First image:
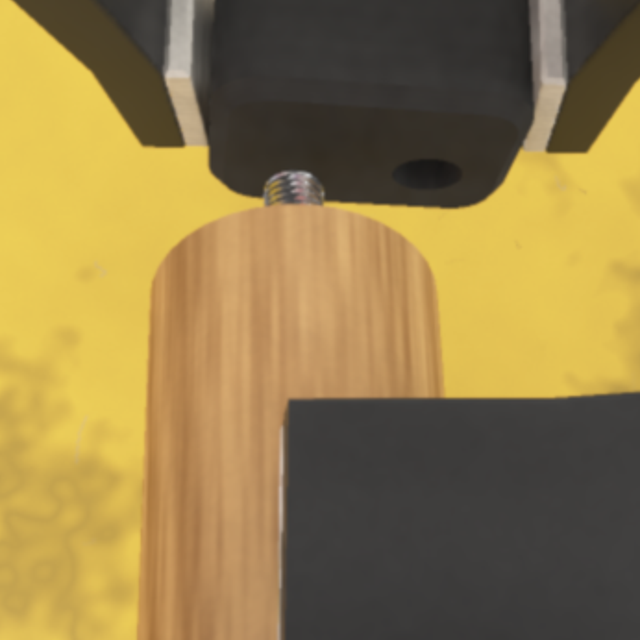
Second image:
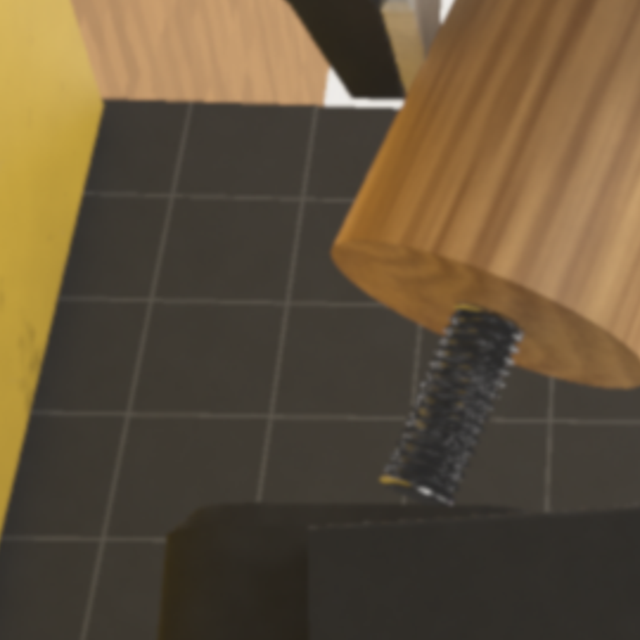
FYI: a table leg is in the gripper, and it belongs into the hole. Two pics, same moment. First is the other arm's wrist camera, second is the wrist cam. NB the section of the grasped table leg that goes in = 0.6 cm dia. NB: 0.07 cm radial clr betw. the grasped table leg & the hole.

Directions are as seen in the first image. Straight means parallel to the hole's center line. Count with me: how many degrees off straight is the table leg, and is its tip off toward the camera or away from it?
19.9 degrees, away from the camera.
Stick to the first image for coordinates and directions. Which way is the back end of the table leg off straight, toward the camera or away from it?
Toward the camera, by 19.9°.
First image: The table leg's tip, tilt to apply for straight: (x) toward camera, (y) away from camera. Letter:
x
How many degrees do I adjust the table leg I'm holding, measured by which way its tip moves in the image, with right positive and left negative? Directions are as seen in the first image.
2.4°
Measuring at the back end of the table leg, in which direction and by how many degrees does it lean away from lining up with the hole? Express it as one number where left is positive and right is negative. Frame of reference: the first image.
-2.4°
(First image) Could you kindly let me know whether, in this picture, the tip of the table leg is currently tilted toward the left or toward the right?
The tip is tilted toward the left.
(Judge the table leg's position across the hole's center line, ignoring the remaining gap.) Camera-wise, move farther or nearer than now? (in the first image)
Farther
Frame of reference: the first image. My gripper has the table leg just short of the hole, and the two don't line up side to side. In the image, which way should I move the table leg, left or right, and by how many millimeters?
Right, 13.6 mm
